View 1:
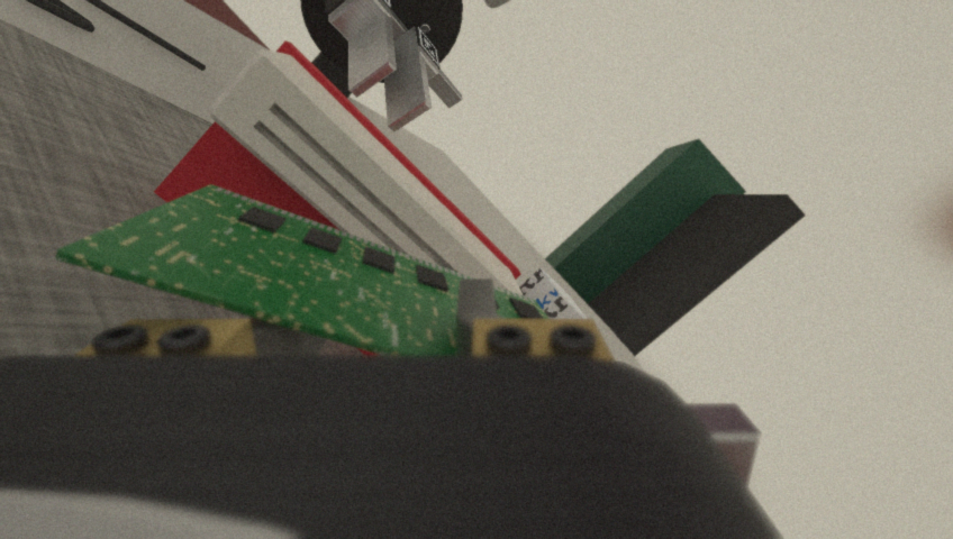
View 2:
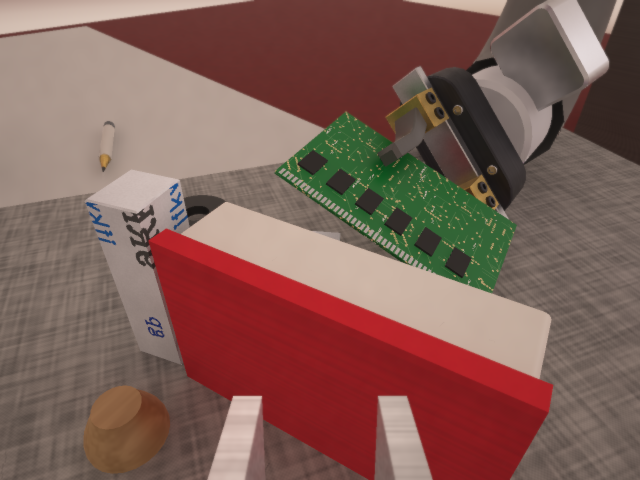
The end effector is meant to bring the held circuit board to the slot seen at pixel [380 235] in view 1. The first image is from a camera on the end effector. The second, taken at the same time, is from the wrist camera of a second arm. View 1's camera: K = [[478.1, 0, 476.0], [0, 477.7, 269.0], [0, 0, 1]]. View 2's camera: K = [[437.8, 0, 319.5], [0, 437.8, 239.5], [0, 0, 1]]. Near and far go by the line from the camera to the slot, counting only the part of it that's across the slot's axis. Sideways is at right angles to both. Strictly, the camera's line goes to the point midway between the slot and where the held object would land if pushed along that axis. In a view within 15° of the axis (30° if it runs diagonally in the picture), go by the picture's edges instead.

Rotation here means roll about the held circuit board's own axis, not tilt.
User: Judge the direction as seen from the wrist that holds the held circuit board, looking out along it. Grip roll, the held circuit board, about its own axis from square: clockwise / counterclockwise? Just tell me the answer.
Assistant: Clockwise
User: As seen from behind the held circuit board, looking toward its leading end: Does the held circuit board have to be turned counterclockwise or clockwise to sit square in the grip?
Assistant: Counterclockwise
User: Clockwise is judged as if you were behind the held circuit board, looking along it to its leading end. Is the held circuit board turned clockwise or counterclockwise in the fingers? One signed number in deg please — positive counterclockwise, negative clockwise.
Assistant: -24
